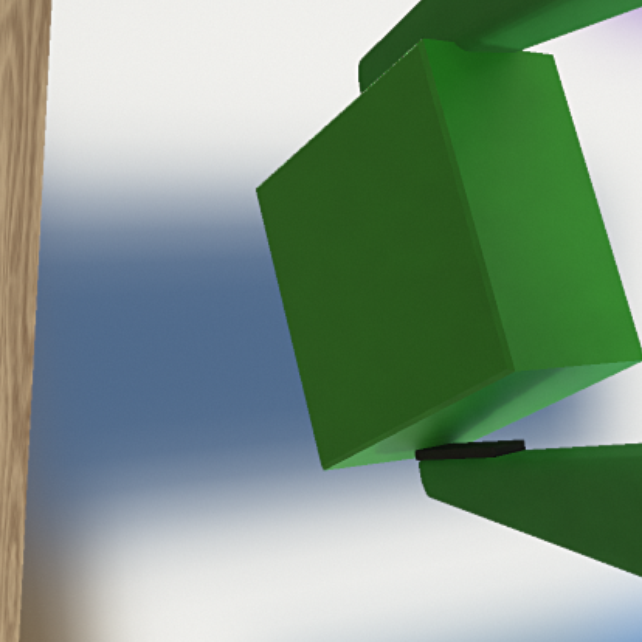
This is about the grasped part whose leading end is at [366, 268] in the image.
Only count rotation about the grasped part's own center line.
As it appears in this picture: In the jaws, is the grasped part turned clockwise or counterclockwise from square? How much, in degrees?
14 deg counterclockwise
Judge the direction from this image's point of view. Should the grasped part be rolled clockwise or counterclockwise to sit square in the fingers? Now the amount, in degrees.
14 deg clockwise
